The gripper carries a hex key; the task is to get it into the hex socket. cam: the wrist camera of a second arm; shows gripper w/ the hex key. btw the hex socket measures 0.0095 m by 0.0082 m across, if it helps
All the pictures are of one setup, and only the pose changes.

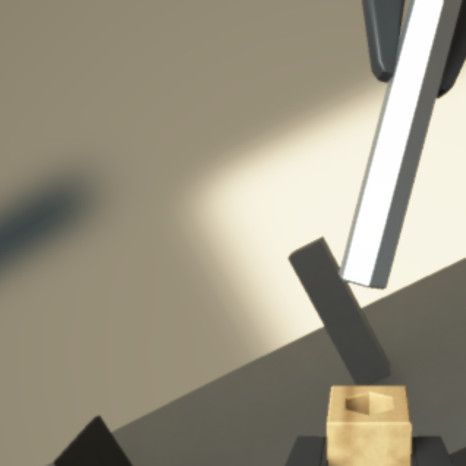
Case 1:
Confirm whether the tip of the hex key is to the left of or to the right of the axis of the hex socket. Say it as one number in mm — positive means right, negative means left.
-1.3
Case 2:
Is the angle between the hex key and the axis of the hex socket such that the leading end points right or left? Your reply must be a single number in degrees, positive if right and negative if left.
-14
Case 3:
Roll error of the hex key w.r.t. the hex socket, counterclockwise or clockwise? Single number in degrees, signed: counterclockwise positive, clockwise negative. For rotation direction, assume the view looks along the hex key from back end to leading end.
12

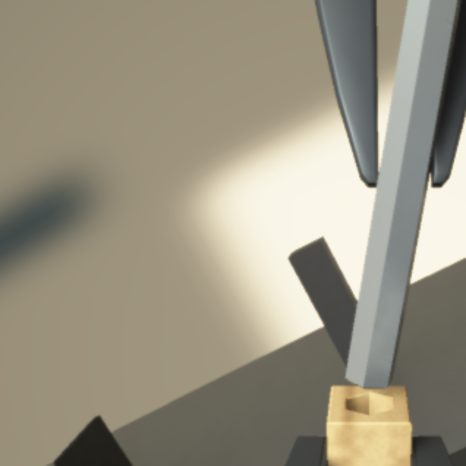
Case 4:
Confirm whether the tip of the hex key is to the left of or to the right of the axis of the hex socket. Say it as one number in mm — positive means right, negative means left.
-0.1
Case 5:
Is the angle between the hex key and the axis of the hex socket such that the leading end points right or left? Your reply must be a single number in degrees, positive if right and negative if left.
-9
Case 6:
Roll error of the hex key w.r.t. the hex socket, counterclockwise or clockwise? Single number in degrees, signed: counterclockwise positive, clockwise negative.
-14

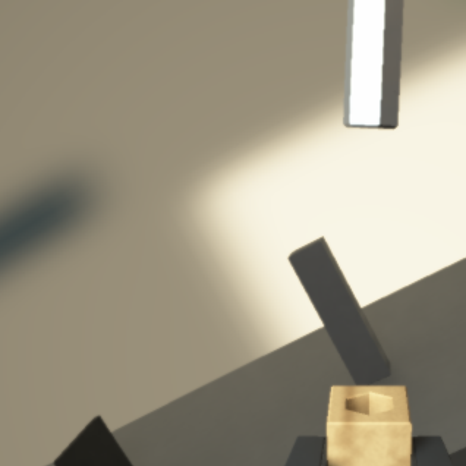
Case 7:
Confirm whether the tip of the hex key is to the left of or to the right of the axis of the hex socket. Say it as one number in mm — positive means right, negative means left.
0.2
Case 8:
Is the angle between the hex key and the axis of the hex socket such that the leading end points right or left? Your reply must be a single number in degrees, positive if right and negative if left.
-2
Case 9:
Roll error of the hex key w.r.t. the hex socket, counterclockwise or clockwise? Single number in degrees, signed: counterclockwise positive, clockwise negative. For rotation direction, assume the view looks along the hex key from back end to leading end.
16

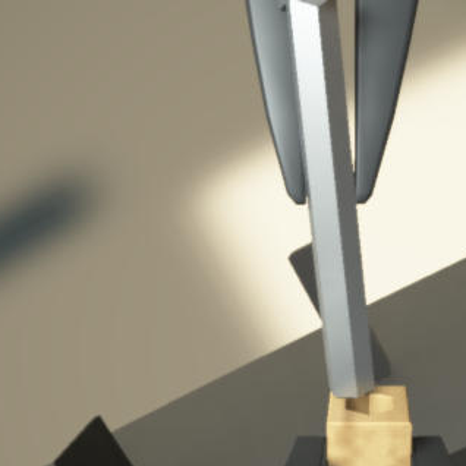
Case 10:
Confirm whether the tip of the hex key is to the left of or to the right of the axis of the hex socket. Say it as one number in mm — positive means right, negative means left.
-3.2
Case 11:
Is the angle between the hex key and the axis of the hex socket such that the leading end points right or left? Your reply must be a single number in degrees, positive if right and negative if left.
5
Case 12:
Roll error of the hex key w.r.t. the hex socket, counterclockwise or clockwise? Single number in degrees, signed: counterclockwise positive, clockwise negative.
15

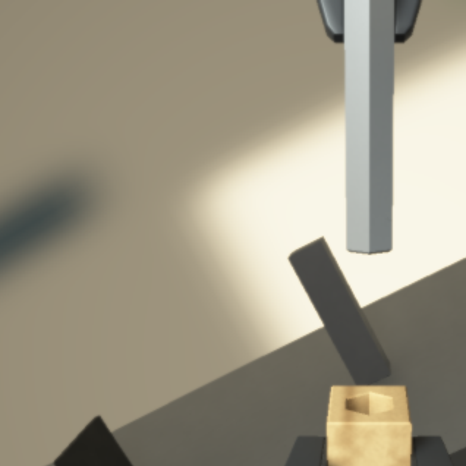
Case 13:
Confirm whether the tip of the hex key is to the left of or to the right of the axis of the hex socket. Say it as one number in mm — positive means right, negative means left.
0.0
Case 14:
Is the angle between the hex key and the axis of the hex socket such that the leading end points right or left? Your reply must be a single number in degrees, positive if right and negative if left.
0
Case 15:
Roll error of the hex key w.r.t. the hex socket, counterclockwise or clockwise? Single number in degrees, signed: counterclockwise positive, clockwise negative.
0

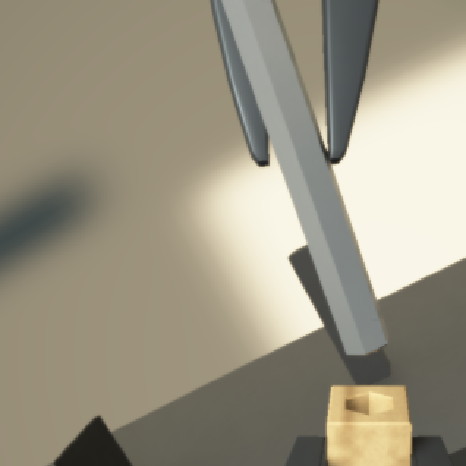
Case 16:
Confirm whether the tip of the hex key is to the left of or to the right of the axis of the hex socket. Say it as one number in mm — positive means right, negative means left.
-0.1
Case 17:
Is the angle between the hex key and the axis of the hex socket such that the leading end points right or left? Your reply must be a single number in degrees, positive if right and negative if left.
18
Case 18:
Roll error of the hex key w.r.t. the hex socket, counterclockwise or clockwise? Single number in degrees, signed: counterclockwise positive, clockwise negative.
-5
